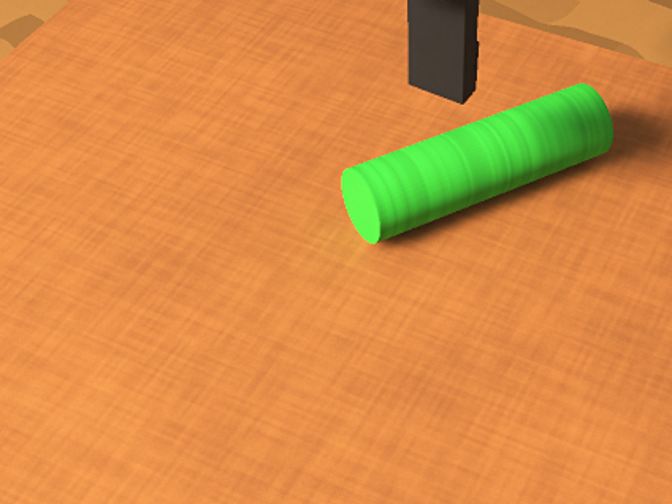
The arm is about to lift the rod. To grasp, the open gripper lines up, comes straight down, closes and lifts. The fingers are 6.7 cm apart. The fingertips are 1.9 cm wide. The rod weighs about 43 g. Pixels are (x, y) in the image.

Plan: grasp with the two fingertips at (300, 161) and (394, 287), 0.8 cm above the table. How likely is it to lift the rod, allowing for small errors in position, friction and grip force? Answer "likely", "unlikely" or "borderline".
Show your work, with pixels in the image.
Way in: clear.
The fingers overlap it by 1.8 cm from their tips.
Width at the pads: 2.5 cm
Once gripped, the pads press on it head-on.
Weight: about 43 g
Center of mass: (479, 160), 4.5 cm horizontally from the middle of where it's gripped
The pads can hold that.
Answer: likely
